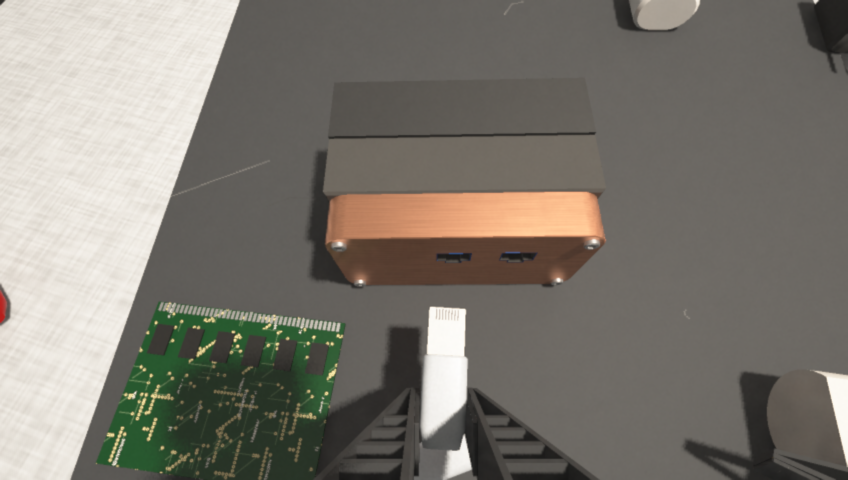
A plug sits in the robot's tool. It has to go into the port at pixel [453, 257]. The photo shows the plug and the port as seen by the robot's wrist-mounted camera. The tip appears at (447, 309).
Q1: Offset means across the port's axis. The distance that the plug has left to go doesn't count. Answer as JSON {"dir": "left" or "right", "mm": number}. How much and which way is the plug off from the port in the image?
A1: {"dir": "left", "mm": 2.9}

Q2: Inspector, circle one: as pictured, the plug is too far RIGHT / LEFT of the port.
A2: Left

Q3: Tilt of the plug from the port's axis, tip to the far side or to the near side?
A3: near side

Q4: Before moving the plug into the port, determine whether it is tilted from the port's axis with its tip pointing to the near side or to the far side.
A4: near side

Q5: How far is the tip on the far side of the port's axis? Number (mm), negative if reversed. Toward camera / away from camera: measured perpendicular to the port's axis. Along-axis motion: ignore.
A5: -9.2

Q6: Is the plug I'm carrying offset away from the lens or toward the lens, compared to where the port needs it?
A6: It's offset toward the lens.
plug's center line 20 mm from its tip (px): (444, 372)
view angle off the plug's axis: 82.2°
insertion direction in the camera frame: [0.00, -0.92, 0.40]
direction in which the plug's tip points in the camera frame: [0.06, -0.95, 0.30]
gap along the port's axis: 22.1 mm
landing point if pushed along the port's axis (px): (445, 248)
